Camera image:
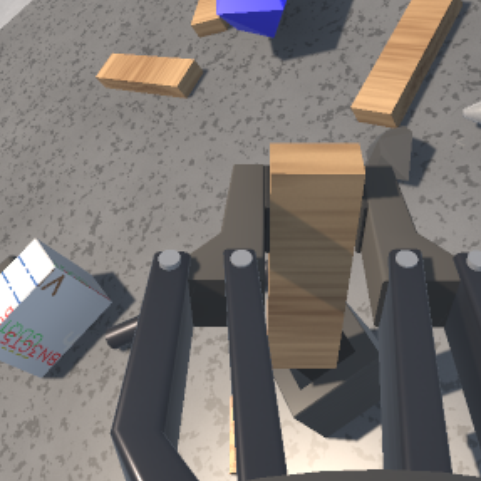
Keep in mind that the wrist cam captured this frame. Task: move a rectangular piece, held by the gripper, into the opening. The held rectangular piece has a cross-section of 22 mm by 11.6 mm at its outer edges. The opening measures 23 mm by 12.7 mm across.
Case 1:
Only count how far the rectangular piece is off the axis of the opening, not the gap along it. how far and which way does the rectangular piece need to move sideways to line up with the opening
1 mm right

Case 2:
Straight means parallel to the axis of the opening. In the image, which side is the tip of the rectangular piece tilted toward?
Left

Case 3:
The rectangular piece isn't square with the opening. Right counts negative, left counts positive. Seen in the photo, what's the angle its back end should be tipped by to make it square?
25.5°

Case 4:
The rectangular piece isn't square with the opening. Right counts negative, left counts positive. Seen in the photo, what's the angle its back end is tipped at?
-25.5°

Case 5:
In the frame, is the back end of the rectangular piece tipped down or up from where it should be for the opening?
up

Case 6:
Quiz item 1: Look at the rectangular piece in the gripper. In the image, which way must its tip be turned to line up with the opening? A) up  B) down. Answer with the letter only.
A

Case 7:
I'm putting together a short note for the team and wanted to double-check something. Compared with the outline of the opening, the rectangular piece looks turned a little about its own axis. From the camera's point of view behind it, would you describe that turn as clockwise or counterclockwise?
Clockwise

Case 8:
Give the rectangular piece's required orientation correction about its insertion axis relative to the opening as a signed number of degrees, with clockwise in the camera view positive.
-23.2°

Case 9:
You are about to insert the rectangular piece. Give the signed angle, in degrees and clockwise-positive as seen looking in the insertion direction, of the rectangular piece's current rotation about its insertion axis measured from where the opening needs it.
+23.2°

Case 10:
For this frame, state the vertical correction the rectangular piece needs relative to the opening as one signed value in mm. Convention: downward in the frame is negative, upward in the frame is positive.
+3 mm

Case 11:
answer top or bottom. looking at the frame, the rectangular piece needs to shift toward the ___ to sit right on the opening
top

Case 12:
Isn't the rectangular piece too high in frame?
No
